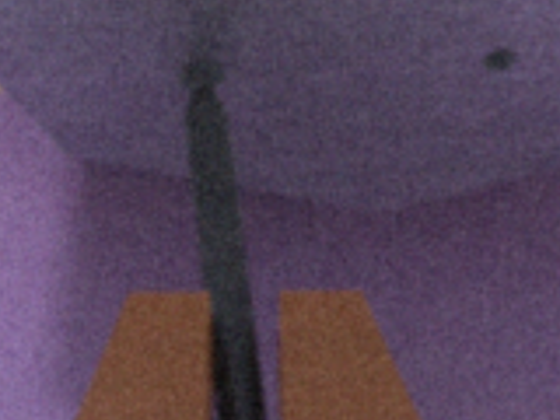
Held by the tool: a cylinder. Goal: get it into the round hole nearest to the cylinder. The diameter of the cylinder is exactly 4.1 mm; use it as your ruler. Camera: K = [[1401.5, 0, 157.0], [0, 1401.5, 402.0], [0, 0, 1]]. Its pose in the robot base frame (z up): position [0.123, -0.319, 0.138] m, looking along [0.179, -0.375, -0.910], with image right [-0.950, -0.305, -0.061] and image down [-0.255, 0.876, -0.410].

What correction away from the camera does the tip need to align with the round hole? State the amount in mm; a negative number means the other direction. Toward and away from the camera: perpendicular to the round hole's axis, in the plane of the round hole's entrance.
-0.7

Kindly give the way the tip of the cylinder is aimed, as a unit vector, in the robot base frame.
[0.39, -0.92, 0.00]

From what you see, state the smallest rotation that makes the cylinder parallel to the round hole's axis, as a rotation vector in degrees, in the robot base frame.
[0, 0, -4]

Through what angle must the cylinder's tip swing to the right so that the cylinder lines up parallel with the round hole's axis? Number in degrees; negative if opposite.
3.8

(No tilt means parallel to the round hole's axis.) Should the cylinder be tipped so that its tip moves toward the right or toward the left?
Its tip should move toward the right.

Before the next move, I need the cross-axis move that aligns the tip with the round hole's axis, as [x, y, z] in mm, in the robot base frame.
[0.0, 0.0, 0.7]

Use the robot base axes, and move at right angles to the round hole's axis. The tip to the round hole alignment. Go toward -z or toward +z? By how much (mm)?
+z, 0.7 mm
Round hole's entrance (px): (202, 76)
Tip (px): (203, 93)
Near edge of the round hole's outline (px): (201, 61)
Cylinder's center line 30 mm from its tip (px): (238, 388)
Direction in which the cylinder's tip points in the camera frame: [-0.09, -0.91, 0.41]
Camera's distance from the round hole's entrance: 13.2 cm
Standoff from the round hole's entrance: 1.4 mm
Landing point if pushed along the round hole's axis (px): (202, 80)
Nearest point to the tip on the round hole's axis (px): (202, 89)
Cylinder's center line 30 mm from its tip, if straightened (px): (215, 390)
